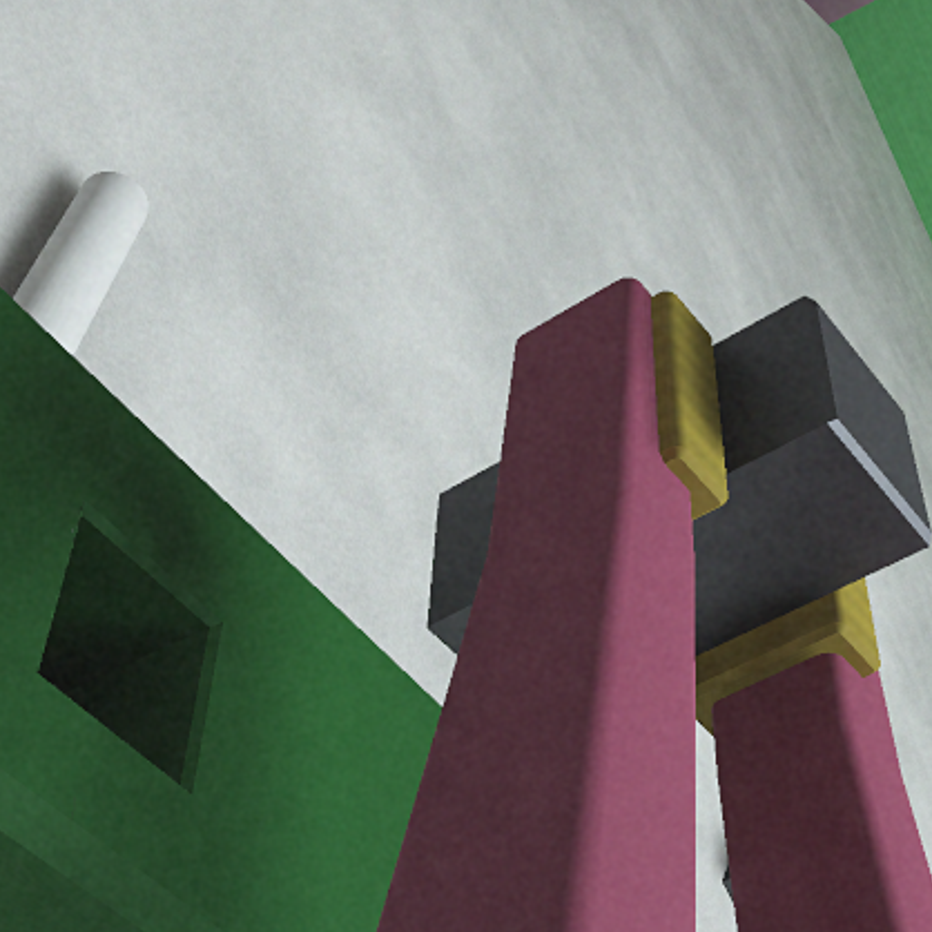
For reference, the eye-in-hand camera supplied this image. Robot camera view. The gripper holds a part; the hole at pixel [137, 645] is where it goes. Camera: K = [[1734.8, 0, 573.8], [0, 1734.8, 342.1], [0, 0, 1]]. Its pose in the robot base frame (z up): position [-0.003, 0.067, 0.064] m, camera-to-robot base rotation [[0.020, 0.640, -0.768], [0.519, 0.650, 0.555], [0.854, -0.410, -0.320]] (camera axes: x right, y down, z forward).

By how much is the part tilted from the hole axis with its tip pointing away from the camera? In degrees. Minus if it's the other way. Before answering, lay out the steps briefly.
If it were straight, the part would be seen about 65° from end-on
It's seen about 62° from end-on
Its tail end leans 65 - 62 = 3° closer to the camera, so its tip points farther from the camera
So: 3

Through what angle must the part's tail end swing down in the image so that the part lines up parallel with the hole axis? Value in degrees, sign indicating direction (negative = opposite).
3

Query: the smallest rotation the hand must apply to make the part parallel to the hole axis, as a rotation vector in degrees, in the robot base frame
[-4, 0, 0]

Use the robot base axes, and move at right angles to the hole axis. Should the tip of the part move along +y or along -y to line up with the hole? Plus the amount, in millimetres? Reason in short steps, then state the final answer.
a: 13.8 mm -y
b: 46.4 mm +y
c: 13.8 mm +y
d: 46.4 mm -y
Move down in the image ≈ -7.6 mm, along [0.66, 0.75, 0.00]
Move farther from the camera ≈ -12.2 mm, along [-0.75, 0.66, 0.00]
y: -7.6 × 0.75 + -12.2 × 0.66 = -13.8 mm
So: a

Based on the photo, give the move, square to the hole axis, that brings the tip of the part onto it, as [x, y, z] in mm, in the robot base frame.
[4.2, -13.8, 0.0]

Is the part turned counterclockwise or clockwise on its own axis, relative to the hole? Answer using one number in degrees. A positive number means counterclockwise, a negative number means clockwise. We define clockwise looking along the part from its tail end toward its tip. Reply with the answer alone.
-2

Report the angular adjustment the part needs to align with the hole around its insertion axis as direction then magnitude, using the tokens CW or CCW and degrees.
CCW 2

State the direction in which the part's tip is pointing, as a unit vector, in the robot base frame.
[0.00, 0.08, -1.00]

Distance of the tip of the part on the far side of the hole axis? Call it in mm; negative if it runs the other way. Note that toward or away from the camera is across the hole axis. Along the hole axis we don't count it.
12.2

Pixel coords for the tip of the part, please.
(484,612)

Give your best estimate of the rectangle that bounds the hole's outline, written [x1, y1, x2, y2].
[45, 511, 216, 782]

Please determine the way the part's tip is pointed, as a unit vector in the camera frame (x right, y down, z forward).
[-0.81, 0.46, 0.36]

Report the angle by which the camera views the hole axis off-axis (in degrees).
55°

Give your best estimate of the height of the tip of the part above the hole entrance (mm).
19.0 mm

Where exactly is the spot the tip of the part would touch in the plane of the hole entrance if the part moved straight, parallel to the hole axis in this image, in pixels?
(269,704)

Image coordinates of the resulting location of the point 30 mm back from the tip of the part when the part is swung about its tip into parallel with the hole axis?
(870,446)
